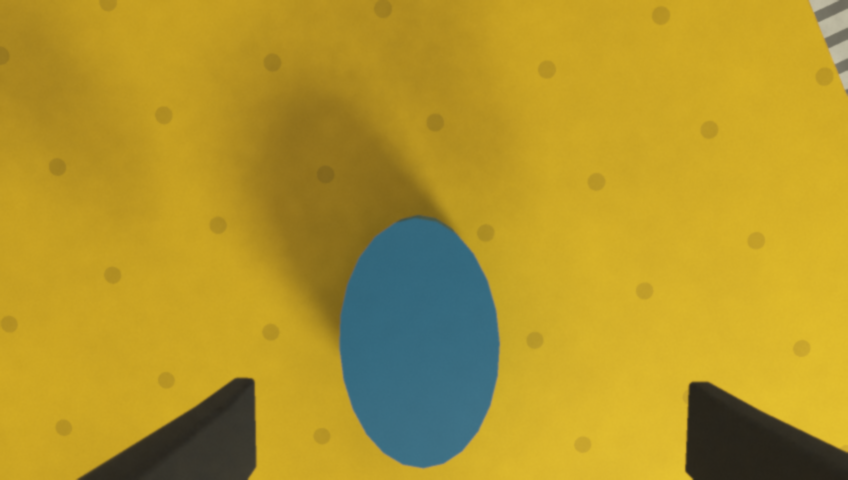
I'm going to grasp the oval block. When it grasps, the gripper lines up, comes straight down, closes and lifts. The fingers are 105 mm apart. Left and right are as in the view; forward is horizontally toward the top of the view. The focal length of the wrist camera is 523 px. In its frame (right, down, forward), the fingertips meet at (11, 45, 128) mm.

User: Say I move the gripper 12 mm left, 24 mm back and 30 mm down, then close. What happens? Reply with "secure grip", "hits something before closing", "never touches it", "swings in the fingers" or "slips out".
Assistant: slips out

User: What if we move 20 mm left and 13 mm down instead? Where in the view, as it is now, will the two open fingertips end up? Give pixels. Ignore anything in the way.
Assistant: (199, 403) and (589, 406)

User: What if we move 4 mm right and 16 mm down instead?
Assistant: (289, 400) and (672, 403)

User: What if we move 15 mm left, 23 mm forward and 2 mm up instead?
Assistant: (188, 332) and (629, 336)

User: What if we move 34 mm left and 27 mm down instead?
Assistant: (173, 384) and (526, 387)
